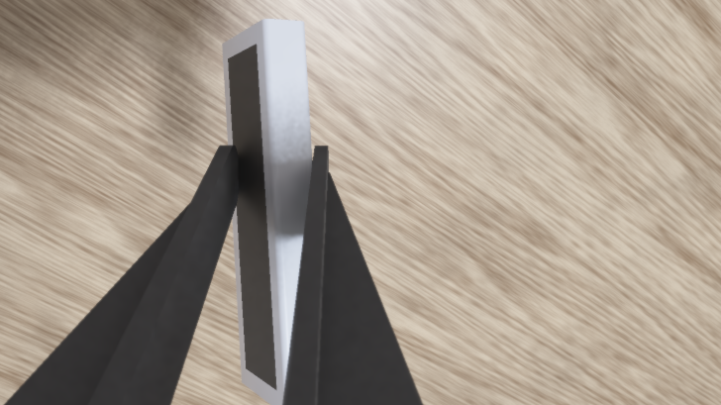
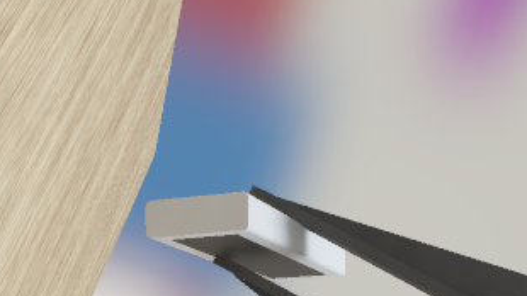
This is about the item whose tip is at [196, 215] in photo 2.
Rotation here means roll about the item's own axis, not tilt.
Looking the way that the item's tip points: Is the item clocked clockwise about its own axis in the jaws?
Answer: Yes

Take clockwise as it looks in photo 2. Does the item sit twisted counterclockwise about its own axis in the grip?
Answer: Yes
